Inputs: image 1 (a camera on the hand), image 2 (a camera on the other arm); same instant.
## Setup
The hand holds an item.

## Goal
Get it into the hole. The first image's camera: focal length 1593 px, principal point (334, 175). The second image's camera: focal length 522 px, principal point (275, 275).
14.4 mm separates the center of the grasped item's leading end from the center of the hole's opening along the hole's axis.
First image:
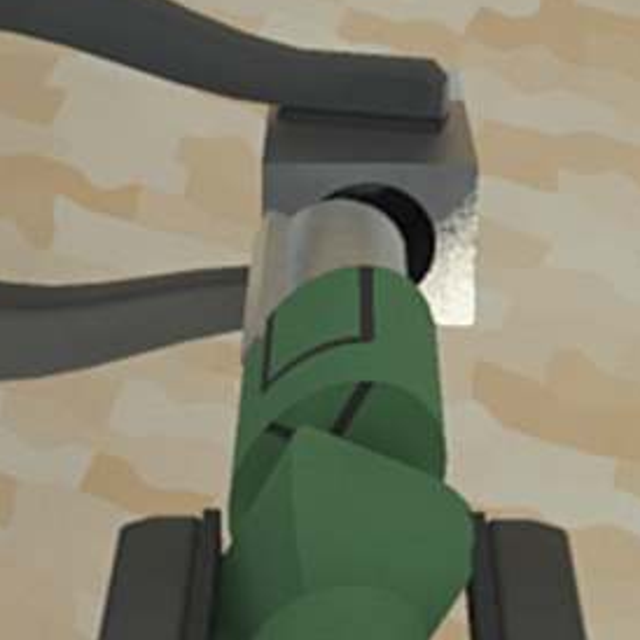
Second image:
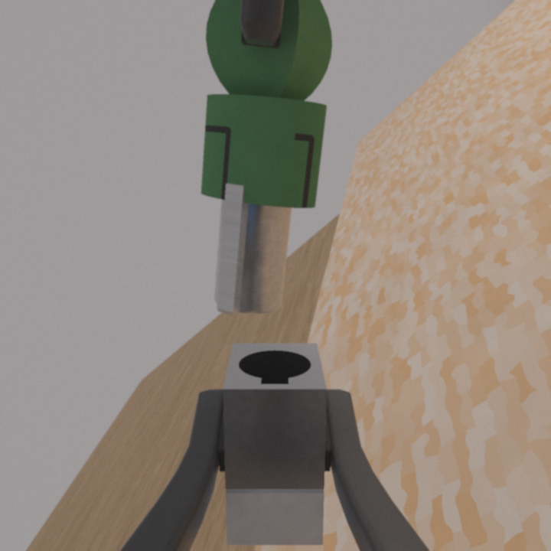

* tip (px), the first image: (339, 254)
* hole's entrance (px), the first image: (368, 245)
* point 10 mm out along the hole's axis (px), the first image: (370, 283)
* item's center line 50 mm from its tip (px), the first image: (334, 588)
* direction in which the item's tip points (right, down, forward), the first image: [0.01, -0.46, 0.89]
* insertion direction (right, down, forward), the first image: [0.00, -0.37, 0.93]
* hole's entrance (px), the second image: (274, 363)
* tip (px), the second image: (247, 303)
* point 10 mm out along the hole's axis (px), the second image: (274, 318)
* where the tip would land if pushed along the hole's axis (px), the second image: (248, 370)
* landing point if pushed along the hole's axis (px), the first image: (339, 201)
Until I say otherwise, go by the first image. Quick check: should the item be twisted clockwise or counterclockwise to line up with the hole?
counterclockwise
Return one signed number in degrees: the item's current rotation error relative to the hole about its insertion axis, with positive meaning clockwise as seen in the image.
26
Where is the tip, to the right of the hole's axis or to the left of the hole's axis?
left
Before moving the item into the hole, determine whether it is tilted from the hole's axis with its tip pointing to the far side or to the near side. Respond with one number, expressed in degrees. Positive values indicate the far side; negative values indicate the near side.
-6
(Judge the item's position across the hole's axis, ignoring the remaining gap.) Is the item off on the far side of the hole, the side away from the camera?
No
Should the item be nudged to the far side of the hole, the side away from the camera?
Yes
